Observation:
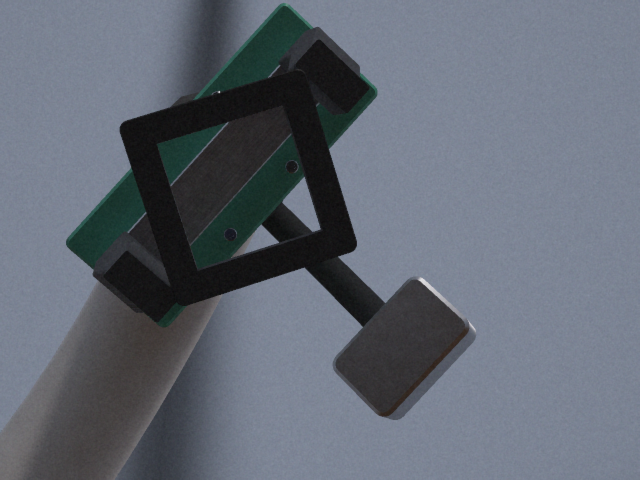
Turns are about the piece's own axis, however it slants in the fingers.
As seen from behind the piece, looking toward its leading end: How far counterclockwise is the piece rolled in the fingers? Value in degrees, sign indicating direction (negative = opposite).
30
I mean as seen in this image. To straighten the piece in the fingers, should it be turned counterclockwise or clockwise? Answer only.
counterclockwise
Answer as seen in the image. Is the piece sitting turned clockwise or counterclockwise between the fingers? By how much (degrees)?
clockwise, 30 degrees
